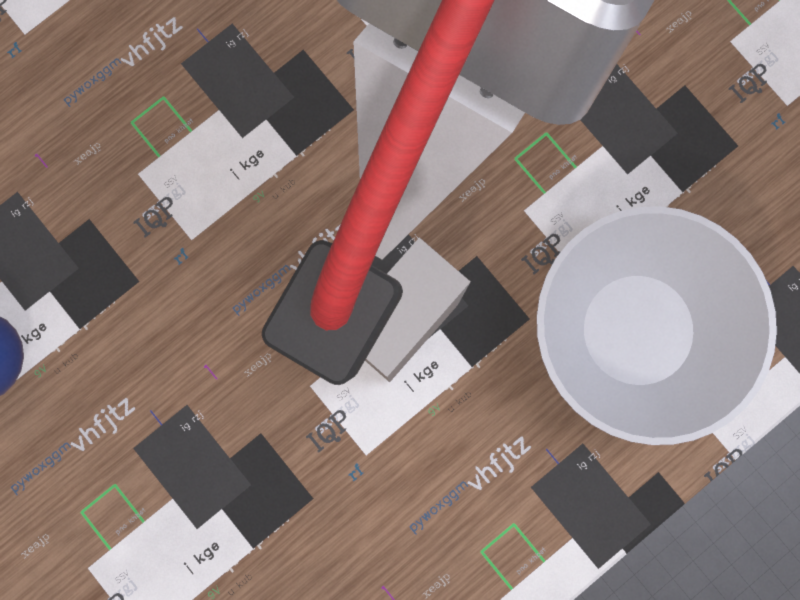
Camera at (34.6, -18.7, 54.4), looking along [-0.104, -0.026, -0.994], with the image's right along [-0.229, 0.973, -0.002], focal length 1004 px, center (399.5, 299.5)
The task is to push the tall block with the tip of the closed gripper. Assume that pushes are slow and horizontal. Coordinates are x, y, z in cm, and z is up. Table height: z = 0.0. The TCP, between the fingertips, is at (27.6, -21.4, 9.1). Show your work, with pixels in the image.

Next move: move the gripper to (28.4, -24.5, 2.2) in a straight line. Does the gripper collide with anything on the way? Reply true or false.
Path of the gripper's tip: (380, 243) to (321, 265)
Height above the table: 9.1 cm to 2.2 cm
Nothing is in the way.
Answer: false
